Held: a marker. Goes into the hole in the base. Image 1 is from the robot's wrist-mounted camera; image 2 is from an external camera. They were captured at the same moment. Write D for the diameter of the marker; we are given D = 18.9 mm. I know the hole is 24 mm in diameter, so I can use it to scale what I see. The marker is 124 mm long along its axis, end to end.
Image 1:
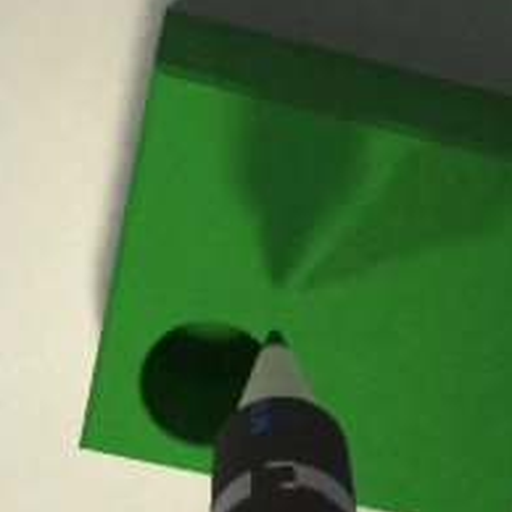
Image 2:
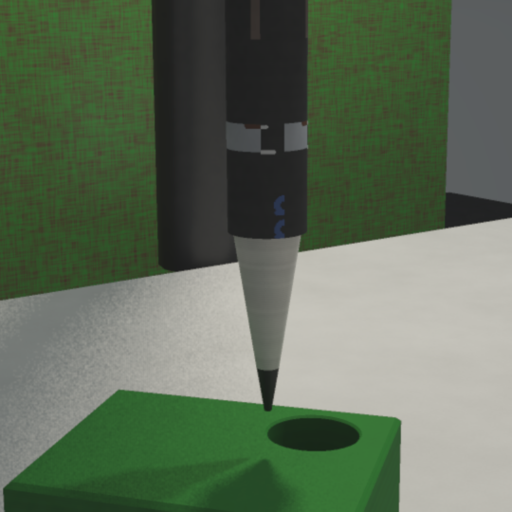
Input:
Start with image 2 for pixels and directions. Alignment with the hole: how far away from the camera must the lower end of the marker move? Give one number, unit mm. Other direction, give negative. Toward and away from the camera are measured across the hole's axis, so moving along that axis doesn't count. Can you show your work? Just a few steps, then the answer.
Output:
Image 2: leading end at [267, 410], hole at [313, 432]
Image 1: leading end at [274, 334], hole at [208, 385]
Let g be the gap along the axis, d the offset away from image 2's camera, and s the offset to the right in image 2
s ≈ -11.4 mm
In image 2 it looks 5.2 mm out along the axis: 0.93 g + 0.37 d + 0.01 s = 5.2
In image 1 it looks -9.0 mm out along the axis: 0.41 g + 0.91 d + 0.06 s = -9.0
Solving: g = 11.4 mm, d = -14.3 mm
So: 14.3
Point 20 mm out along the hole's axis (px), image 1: [205, 435]
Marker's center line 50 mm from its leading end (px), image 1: [281, 474]
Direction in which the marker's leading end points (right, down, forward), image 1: [-0.02, -0.54, 0.84]
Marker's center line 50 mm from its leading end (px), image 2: [267, 210]
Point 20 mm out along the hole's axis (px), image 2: [313, 359]
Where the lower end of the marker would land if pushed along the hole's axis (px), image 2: [268, 453]
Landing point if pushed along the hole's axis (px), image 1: [273, 309]

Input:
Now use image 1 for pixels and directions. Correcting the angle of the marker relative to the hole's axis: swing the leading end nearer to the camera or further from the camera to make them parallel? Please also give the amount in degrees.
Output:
0 degrees
